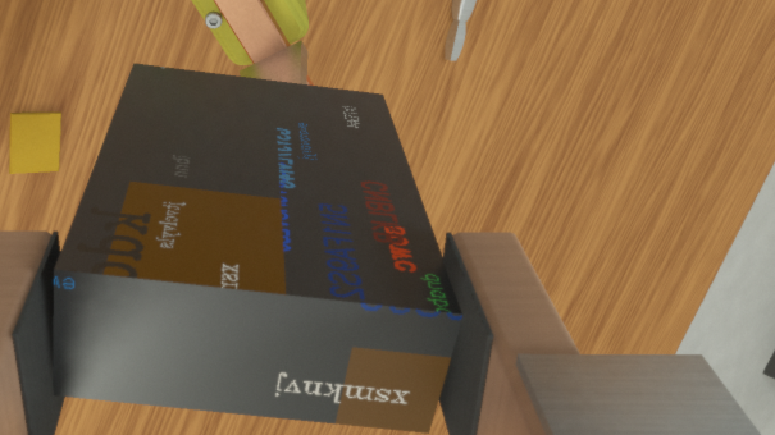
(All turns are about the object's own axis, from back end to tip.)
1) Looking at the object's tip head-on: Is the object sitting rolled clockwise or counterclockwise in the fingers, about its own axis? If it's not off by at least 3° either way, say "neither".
Counterclockwise

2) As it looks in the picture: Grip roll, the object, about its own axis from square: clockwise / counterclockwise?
Clockwise
